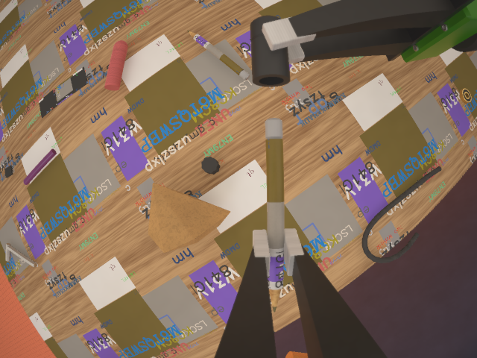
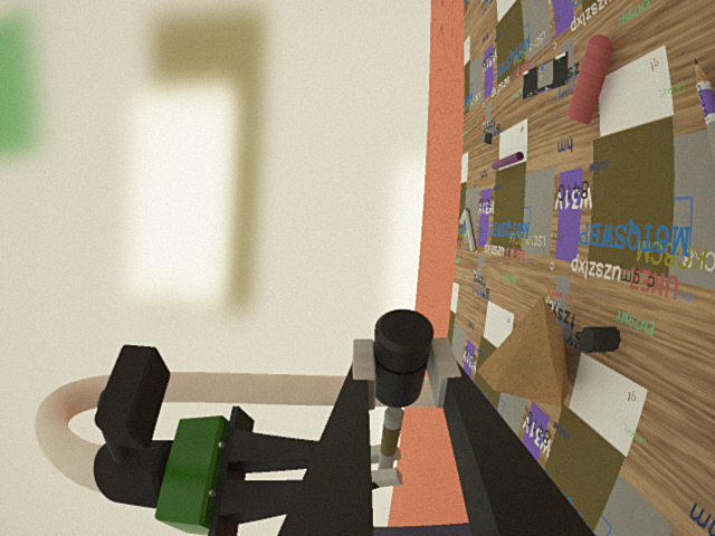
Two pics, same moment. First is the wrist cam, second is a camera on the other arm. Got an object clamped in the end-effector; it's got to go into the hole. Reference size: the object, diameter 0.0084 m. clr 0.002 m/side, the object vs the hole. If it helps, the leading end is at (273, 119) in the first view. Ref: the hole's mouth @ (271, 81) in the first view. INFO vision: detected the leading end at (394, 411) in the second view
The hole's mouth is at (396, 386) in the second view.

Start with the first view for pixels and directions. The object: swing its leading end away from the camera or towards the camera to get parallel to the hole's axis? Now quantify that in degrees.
0 deg
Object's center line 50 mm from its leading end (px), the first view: (275, 222)
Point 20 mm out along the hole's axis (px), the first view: (273, 120)
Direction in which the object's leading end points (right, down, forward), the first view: [-0.02, -1.00, -0.03]
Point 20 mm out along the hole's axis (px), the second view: (393, 412)
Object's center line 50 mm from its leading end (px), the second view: (387, 457)
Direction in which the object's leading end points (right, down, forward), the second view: [0.00, -0.77, -0.64]
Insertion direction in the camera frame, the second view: [0.00, -0.77, -0.64]
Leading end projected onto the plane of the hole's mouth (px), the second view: (398, 387)
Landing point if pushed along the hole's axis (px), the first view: (271, 81)
